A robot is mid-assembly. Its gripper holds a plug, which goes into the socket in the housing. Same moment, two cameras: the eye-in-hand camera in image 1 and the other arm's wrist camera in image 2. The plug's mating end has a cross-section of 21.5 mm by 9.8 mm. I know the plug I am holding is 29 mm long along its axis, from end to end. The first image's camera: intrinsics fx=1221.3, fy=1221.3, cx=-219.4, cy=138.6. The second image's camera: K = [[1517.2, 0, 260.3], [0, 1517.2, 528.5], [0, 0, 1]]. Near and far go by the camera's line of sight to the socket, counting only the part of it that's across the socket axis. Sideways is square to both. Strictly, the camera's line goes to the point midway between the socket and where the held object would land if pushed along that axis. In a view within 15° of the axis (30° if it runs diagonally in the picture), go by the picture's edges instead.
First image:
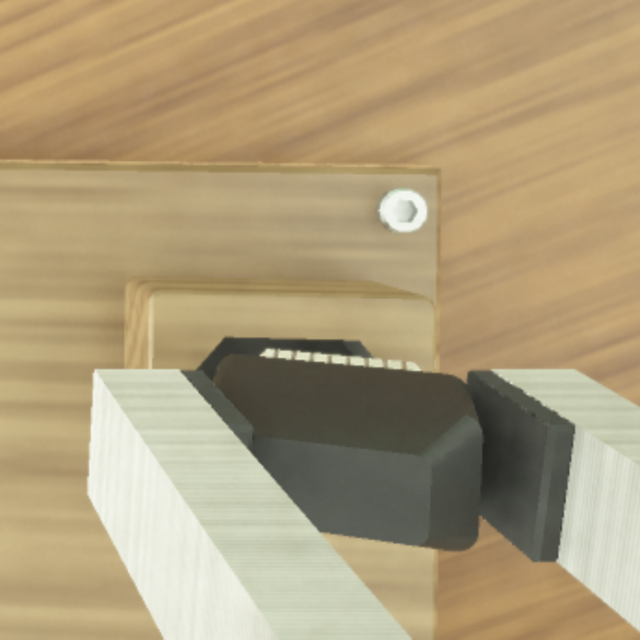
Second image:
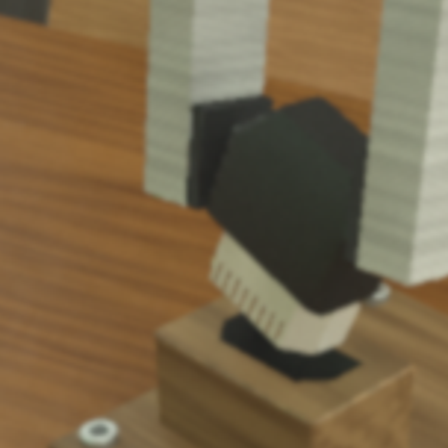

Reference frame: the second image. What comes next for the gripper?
Tilt the plug's back end 18° left and 9° away from the camera, pivoting on its leading end. Shift the plug 2 mm right and 3 mm towards the camera. Then slide it straight in.
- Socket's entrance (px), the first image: [291, 382]
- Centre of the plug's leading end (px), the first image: [337, 397]
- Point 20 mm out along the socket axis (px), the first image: [354, 420]
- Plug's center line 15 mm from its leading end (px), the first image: [337, 440]
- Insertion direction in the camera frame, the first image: [0.09, 0.00, 1.00]
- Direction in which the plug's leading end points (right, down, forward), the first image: [0.42, -0.10, 0.90]
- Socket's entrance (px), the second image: [282, 346]
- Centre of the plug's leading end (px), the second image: [268, 303]
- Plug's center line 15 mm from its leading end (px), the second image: [303, 221]
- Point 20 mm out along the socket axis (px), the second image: [283, 218]
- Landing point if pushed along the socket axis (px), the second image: [267, 336]
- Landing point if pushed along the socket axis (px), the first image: [321, 387]
